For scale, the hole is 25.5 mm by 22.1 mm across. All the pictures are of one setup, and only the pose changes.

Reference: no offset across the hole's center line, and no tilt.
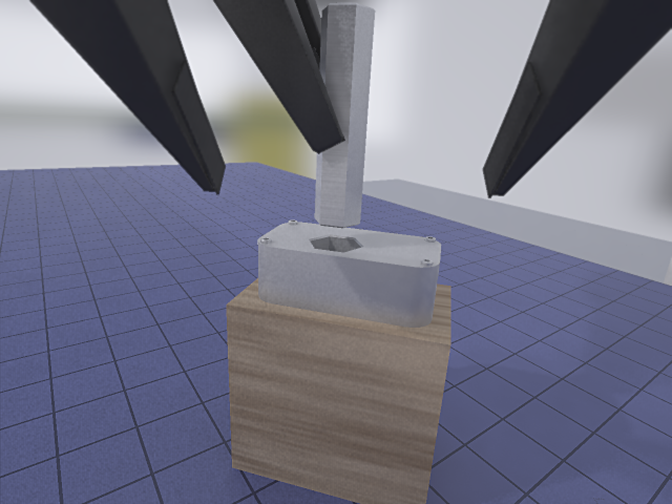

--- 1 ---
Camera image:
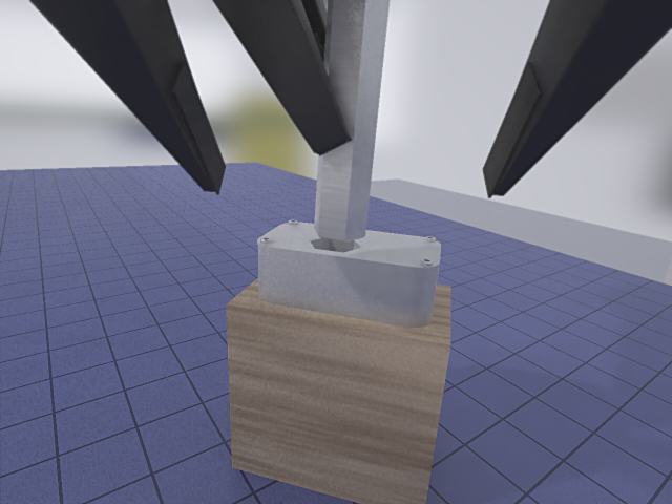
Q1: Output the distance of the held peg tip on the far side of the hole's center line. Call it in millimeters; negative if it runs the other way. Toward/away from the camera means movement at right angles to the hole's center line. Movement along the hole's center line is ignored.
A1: -25.0
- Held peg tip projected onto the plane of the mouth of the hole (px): (337,261)

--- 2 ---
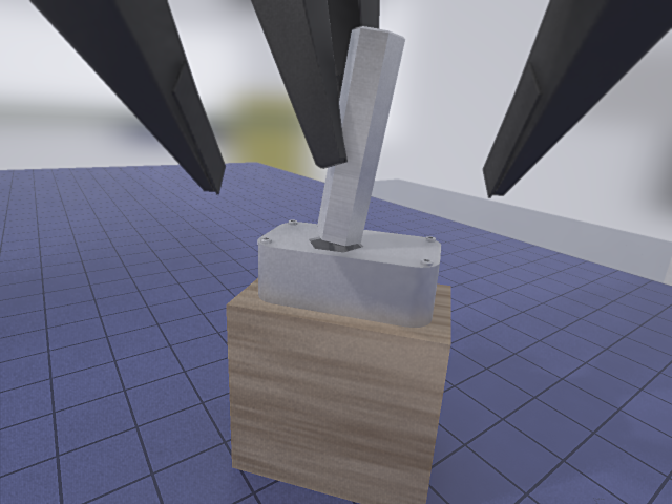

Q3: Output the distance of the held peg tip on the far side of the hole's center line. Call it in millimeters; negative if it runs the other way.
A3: -0.2
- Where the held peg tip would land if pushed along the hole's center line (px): (337,243)

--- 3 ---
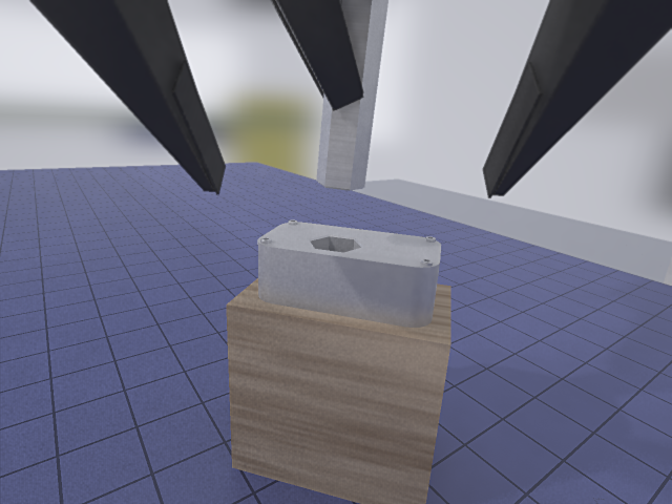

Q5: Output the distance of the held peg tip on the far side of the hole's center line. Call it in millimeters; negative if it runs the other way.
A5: -2.1
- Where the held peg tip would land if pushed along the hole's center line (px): (337,244)

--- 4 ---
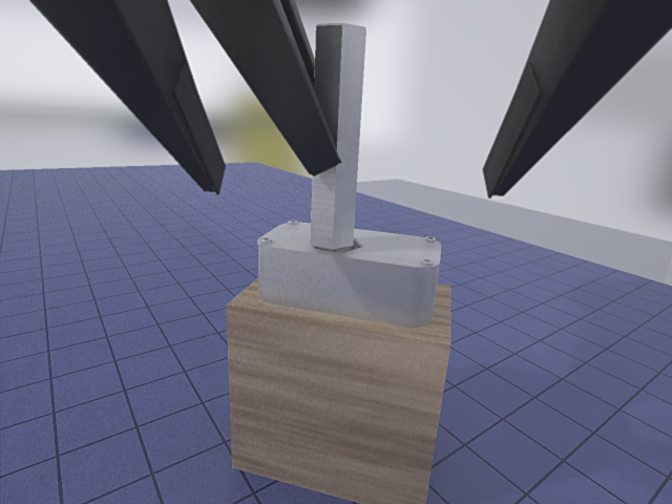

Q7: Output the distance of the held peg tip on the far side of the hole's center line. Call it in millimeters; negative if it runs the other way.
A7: -5.8
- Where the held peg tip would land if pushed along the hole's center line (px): (330,246)

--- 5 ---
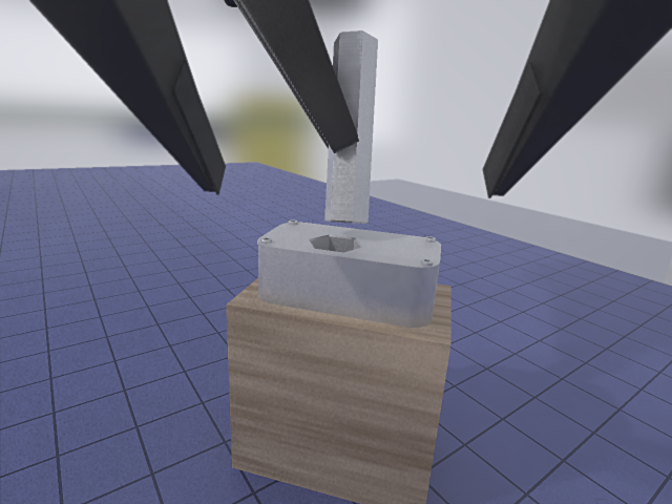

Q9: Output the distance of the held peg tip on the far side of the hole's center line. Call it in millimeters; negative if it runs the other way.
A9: 10.6
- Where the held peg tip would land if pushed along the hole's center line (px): (345,236)
